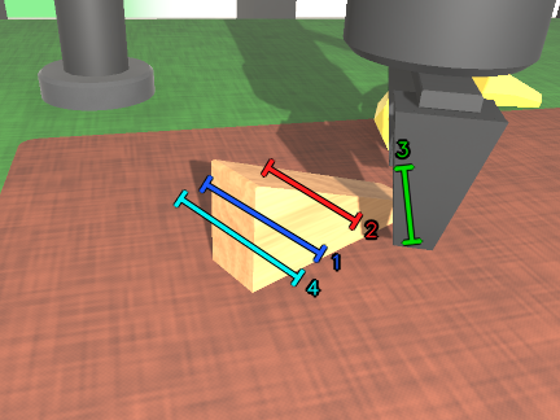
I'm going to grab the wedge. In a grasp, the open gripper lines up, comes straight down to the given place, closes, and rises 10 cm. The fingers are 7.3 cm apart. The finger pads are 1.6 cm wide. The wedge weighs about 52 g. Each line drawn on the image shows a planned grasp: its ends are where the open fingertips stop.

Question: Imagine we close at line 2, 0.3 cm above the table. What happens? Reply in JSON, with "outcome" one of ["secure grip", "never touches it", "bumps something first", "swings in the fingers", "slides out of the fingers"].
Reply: {"outcome": "bumps something first"}
